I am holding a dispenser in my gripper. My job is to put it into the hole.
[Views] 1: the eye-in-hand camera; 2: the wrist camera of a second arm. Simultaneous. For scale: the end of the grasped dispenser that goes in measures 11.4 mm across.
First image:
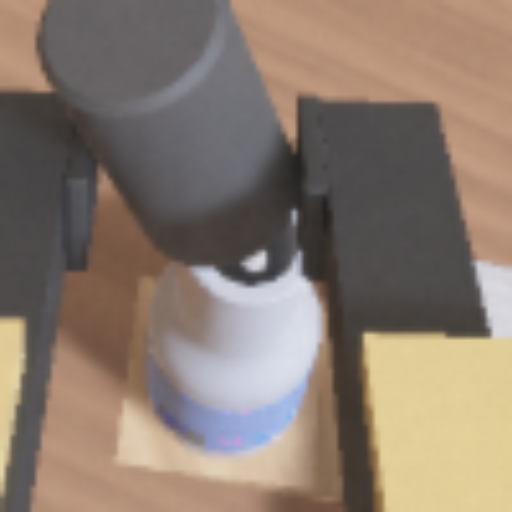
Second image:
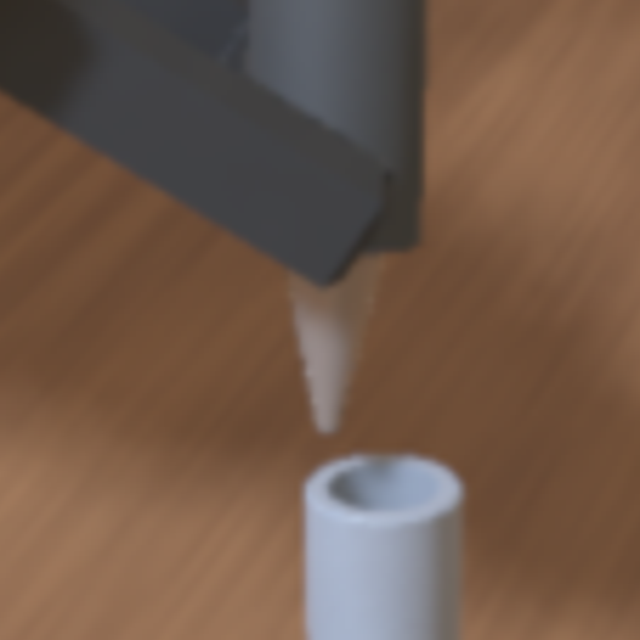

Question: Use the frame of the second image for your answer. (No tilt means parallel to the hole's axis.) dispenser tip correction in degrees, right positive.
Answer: 2
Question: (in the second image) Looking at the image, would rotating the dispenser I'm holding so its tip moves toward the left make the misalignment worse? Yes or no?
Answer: Yes
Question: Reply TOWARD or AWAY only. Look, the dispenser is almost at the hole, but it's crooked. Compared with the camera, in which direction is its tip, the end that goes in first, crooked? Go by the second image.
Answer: TOWARD
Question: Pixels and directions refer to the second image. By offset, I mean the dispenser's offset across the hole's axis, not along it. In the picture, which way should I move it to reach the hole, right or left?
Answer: right
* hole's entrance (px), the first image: (249, 238)
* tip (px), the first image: (255, 262)
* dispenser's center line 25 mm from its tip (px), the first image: (207, 171)
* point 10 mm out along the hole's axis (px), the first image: (256, 206)
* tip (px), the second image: (329, 429)
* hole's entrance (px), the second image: (383, 486)
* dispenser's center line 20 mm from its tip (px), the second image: (333, 245)
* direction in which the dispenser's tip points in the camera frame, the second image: [-0.02, 0.99, 0.12]
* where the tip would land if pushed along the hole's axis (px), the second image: (329, 487)
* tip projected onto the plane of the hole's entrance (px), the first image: (251, 282)
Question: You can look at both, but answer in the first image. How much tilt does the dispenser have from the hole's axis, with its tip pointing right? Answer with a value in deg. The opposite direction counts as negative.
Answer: 16
